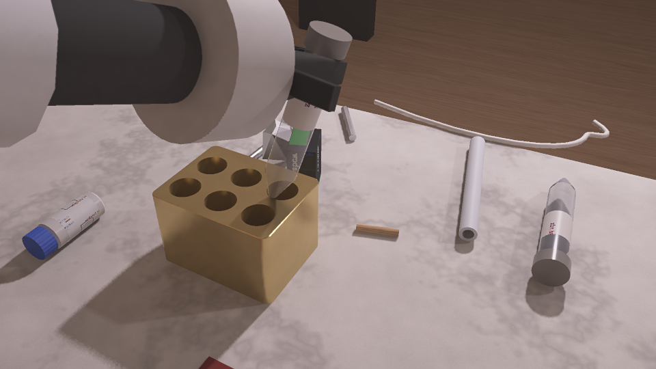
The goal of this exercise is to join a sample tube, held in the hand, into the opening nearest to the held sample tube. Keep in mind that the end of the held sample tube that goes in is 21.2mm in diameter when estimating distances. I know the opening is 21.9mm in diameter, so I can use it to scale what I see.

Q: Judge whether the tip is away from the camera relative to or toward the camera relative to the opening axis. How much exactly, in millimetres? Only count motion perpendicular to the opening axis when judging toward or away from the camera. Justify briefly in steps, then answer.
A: Tip at [272, 195], opening at [282, 190]
Gap along the axis ≈ 1.0 mm
Pushed straight in, it lands at [272, 196]
Its miss has a component of 6.2 px toward the camera
Scale that way ≈ 0.91 px/mm
Offset = 6.2 / 0.91 = 6.8 mm
So: Toward, 6.8 mm
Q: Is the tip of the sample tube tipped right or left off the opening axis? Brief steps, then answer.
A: Tip at [272, 195]
50 mm back along its center line: [294, 133]
If it were straight, that would be at [269, 132]
The difference has a component of 25.5 px right
At about 1.62 px/mm, that's 25.5 / 1.62 = 15.7 mm
Its tail end leans asin(15.7 / 50) = 18° that way, so its tip points left
So: Left
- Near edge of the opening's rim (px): [283, 200]
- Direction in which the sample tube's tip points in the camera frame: [-0.33, 0.79, 0.52]
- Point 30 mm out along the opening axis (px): [281, 153]
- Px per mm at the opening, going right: 1.5
